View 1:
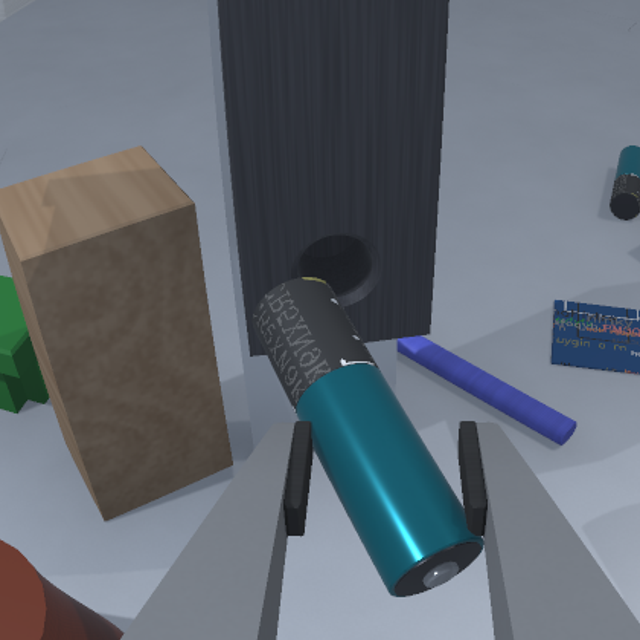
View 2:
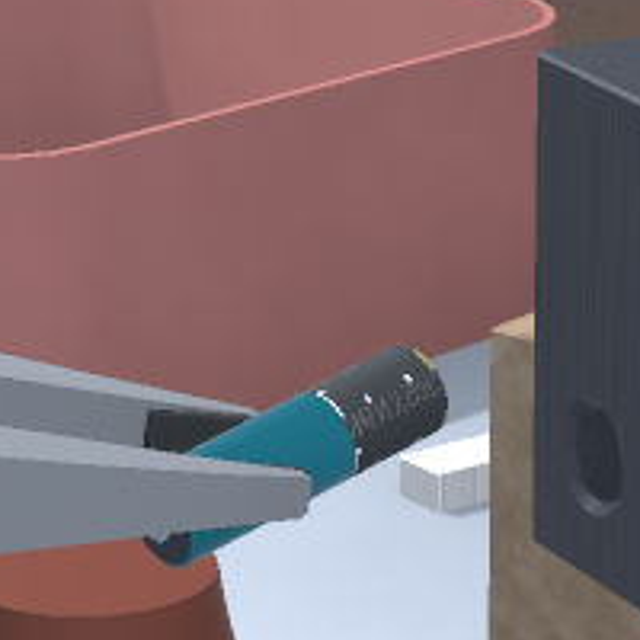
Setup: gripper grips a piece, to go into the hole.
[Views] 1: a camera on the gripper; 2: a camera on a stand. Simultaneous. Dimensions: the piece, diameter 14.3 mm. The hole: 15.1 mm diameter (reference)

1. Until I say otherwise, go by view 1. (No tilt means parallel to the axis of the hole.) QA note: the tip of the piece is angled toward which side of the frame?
Left
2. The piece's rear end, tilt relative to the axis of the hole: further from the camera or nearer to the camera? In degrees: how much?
Further, 13°
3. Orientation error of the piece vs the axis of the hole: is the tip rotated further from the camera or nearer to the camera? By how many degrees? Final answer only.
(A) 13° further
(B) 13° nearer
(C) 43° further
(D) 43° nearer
B
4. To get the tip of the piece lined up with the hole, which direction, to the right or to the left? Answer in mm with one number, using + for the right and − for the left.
9.2
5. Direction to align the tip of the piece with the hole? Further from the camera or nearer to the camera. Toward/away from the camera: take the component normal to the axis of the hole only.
Further
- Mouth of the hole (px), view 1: (336, 271)
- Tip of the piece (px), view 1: (292, 307)
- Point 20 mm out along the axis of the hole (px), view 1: (355, 336)
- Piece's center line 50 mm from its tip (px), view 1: (438, 570)
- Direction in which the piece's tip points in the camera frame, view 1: [-0.44, -0.63, 0.63]
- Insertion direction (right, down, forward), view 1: [-0.21, -0.53, 0.82]
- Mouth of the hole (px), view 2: (591, 456)
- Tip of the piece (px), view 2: (416, 387)
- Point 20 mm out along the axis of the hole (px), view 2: (474, 477)
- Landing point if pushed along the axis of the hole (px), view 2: (556, 365)
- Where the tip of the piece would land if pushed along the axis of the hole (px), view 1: (277, 229)
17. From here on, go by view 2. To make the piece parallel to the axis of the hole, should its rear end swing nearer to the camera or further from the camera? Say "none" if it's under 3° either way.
Further
